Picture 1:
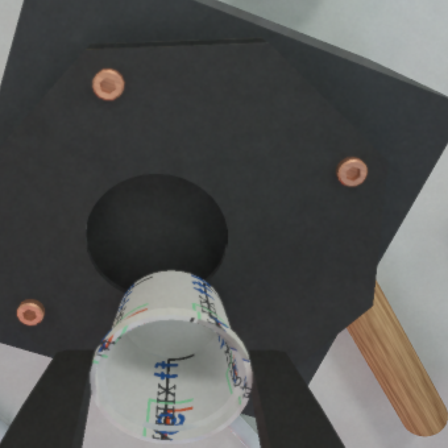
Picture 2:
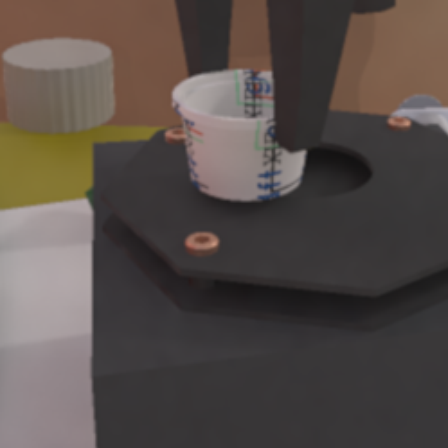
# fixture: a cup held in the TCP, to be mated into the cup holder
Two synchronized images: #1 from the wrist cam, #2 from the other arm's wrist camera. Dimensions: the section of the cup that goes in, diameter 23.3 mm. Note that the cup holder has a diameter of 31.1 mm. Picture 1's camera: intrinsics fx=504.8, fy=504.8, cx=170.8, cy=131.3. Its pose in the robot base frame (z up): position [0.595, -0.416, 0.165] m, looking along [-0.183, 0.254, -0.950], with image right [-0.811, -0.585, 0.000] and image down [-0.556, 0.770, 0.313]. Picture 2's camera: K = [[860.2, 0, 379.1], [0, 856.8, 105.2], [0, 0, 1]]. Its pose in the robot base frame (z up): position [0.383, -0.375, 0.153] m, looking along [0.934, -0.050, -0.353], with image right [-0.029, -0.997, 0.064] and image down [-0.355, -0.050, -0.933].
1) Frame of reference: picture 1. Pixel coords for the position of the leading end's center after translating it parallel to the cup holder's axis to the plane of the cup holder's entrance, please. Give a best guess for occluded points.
(171, 306)
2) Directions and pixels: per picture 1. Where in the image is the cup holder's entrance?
(156, 239)
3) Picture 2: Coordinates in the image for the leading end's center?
(247, 175)
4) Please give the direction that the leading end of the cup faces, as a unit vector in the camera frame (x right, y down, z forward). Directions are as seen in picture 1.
[0.00, -0.31, 0.95]
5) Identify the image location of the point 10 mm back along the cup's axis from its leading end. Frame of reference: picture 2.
(247, 132)
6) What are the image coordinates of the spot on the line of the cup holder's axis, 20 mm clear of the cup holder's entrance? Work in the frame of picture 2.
(309, 85)
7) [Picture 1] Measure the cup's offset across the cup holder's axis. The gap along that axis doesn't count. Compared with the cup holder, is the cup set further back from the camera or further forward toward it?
Further back
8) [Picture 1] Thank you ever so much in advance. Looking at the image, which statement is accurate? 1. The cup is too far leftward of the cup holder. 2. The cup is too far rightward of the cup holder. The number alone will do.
2
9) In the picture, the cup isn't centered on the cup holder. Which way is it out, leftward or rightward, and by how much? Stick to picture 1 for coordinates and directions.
Rightward, 3.6 mm
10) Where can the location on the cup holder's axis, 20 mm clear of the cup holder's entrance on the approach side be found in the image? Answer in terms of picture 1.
(153, 297)
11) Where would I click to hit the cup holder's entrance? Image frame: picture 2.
(306, 167)
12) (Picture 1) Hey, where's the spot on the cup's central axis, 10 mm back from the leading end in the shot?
(171, 348)
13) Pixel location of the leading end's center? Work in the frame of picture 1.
(171, 316)
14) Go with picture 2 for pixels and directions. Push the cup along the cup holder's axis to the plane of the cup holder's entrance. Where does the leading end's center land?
(246, 189)
